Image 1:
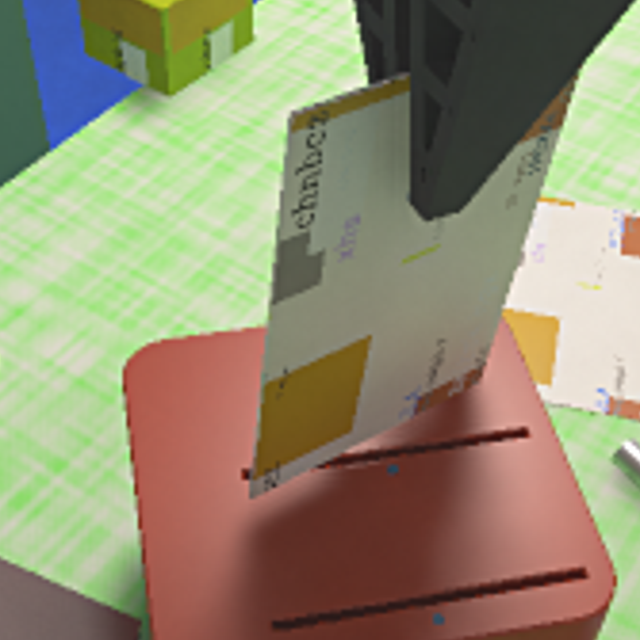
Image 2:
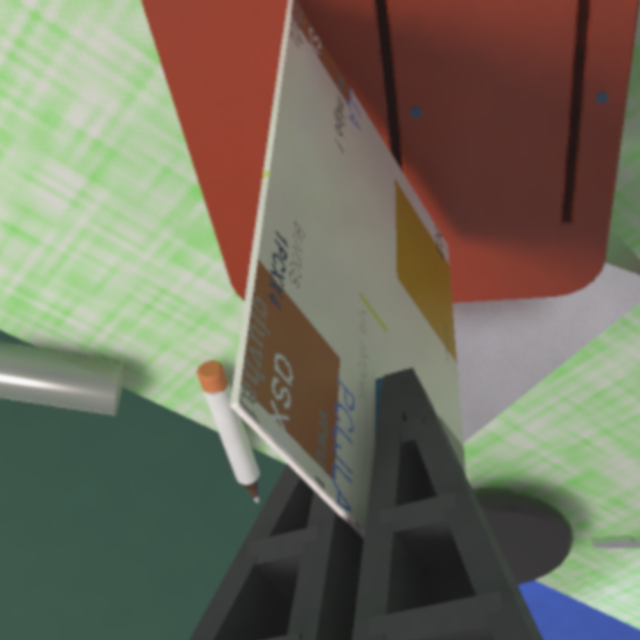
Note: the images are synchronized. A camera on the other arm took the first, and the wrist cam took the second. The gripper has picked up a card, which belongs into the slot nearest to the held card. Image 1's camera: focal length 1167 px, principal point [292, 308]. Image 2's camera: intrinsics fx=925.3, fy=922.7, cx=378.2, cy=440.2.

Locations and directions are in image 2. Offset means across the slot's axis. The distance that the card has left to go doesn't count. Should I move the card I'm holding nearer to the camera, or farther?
I should move it nearer.
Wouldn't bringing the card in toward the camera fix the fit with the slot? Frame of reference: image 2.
Yes
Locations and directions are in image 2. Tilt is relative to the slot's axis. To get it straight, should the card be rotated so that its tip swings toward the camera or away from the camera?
Toward the camera
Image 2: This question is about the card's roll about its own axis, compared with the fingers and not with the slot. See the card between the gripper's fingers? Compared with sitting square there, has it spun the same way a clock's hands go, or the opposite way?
It has spun the opposite way to a clock's hands, by 7°.
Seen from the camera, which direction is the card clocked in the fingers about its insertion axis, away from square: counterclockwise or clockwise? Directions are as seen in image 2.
counterclockwise
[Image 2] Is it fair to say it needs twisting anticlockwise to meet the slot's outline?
No
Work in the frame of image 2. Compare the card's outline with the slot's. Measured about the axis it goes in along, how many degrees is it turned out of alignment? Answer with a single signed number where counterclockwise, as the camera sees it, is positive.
+24 degrees
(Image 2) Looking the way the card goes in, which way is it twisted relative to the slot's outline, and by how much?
Counterclockwise, 24°
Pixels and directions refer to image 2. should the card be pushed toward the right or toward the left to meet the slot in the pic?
toward the right
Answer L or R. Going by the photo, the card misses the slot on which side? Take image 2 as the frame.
L
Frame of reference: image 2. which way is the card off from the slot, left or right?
left
